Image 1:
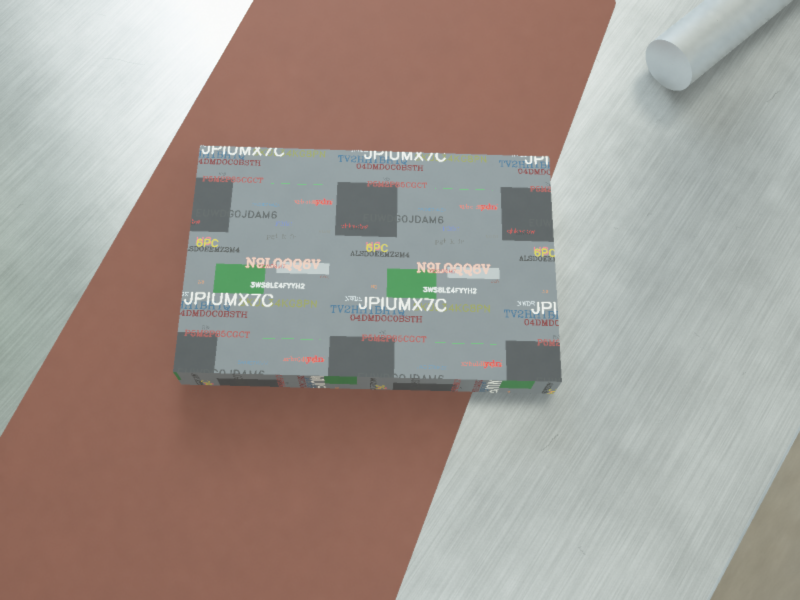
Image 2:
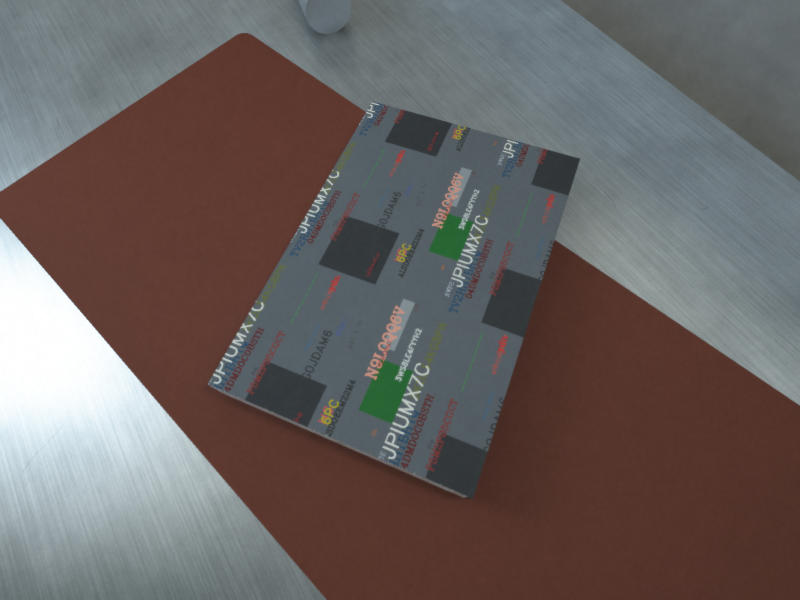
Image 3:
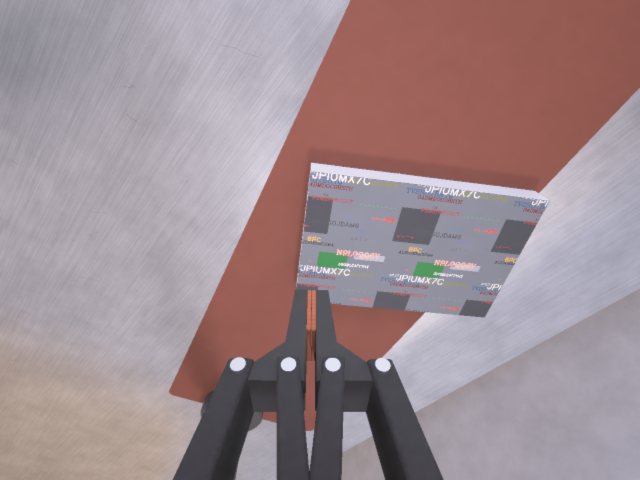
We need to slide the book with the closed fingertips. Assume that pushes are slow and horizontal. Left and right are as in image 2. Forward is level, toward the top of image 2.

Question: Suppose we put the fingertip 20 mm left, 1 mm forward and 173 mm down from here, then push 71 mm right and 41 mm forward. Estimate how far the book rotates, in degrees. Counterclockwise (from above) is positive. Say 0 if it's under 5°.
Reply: 13
